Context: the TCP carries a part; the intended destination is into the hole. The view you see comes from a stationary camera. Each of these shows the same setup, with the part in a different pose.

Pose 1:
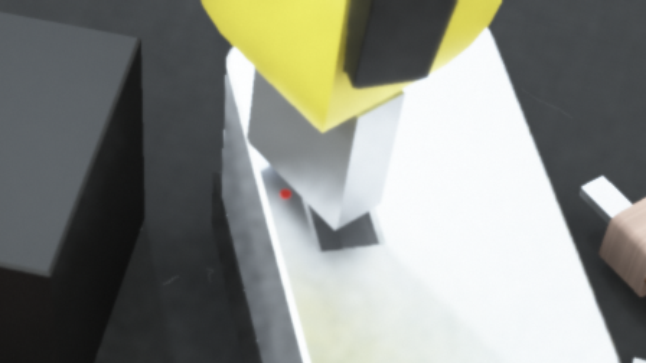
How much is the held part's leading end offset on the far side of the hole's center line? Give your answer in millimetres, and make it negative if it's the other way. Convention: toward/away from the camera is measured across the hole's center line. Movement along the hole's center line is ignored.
-1

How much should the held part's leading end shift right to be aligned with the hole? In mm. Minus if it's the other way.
+4

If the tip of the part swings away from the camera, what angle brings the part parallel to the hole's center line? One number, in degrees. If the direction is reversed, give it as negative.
+1

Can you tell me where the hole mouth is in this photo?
[334, 188]

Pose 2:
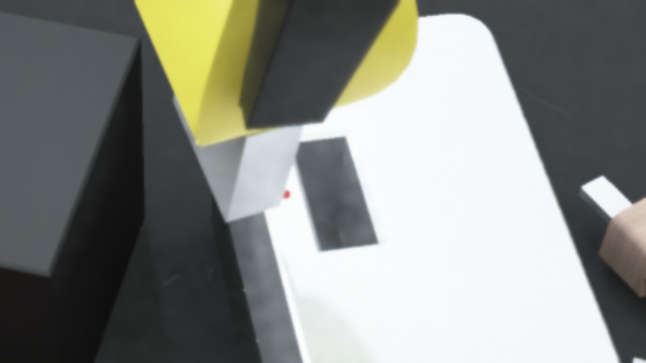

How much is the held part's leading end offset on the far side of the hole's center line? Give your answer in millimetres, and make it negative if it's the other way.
-2

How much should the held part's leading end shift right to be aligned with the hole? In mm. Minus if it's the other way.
+20

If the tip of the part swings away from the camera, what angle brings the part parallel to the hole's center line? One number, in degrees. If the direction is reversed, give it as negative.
-10

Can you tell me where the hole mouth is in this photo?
[334, 188]

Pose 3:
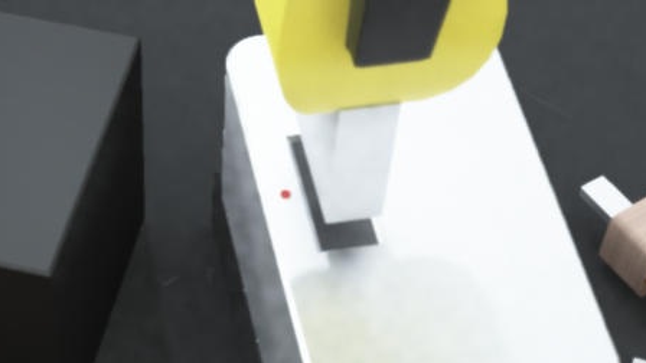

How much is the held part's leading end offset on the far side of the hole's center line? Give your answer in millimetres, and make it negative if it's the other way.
0

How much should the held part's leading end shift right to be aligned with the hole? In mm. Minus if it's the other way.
0

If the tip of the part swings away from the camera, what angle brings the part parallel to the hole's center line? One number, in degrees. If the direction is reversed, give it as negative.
0

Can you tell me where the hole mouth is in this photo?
[334, 188]

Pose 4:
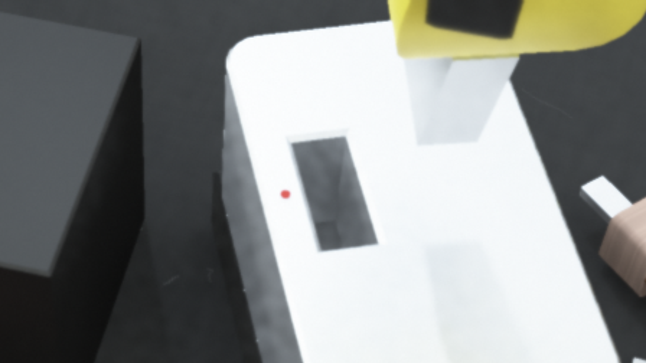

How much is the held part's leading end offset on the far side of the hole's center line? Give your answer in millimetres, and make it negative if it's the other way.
+4

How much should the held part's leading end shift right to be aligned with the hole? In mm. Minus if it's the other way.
-14

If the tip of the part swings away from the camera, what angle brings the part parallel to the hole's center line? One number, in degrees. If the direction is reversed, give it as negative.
-14

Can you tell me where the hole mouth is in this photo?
[334, 188]

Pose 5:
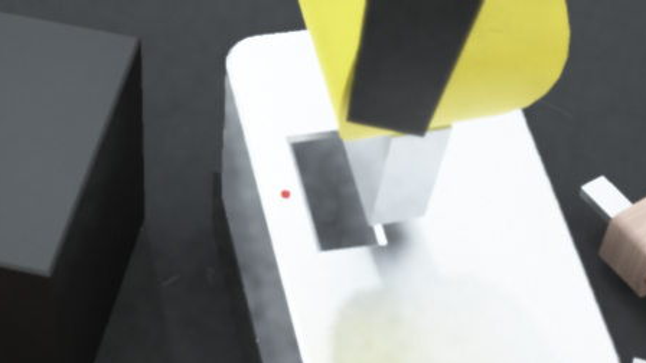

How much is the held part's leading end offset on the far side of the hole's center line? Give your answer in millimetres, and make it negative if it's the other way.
+2

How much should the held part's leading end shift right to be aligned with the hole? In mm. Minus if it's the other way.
-7

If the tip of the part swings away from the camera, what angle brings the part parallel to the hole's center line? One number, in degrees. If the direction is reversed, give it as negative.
-9

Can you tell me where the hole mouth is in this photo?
[334, 188]
